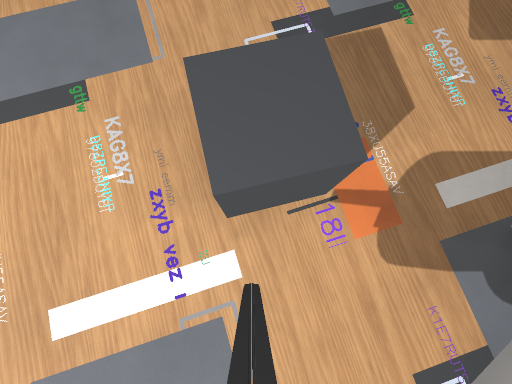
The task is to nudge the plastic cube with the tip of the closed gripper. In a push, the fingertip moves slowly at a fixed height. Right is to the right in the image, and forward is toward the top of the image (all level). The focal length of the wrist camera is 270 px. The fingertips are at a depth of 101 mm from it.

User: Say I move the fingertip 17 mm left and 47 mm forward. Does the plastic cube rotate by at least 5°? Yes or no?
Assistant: Yes

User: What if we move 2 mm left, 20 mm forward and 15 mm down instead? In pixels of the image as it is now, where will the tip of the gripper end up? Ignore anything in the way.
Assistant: (246, 237)
